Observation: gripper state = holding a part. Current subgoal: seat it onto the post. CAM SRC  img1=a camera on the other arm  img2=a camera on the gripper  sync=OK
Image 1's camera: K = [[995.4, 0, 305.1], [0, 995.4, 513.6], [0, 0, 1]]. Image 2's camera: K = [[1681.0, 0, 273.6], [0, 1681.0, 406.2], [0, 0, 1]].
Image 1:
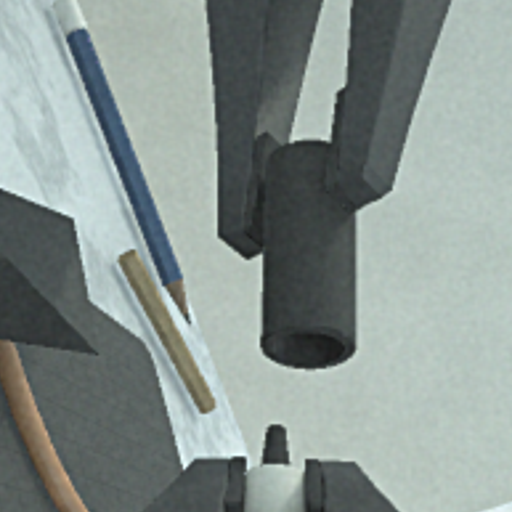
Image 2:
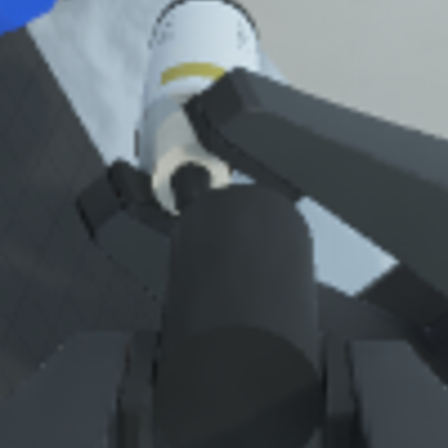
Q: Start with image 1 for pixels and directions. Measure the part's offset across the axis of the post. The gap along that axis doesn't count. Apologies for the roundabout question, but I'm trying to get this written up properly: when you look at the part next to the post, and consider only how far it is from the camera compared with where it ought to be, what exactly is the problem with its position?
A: It's too close to the camera

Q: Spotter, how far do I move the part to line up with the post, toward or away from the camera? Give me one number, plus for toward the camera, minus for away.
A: -4 mm

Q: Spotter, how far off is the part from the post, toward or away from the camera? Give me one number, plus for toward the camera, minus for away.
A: +4 mm

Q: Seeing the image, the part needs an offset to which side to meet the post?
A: The left
